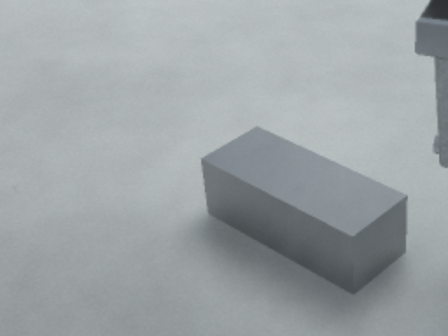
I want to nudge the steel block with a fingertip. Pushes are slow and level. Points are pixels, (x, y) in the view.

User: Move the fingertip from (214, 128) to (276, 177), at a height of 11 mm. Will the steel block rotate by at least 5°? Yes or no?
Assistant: No
